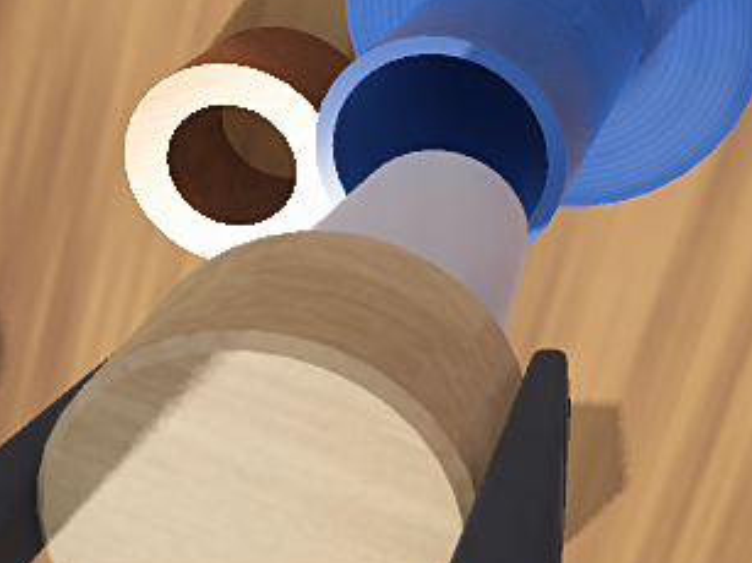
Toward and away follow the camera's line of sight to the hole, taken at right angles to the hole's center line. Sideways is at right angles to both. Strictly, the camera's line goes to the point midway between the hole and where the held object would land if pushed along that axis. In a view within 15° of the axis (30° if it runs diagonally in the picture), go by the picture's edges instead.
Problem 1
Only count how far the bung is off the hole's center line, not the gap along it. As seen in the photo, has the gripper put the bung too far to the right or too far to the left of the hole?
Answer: It has put it too far to the right.
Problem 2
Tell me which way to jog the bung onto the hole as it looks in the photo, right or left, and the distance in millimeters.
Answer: Left, 5 millimeters
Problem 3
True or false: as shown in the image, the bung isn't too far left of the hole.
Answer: True
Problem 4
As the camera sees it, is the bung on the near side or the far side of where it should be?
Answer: the far side
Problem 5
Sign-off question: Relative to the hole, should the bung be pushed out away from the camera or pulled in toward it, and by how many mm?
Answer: In toward the camera, 2 mm
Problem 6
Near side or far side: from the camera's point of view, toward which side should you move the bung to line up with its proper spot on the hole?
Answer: Near side
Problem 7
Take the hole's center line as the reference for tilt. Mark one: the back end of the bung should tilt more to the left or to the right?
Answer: left
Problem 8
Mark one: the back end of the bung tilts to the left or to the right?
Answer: right
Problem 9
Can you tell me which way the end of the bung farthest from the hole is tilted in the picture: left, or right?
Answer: Right
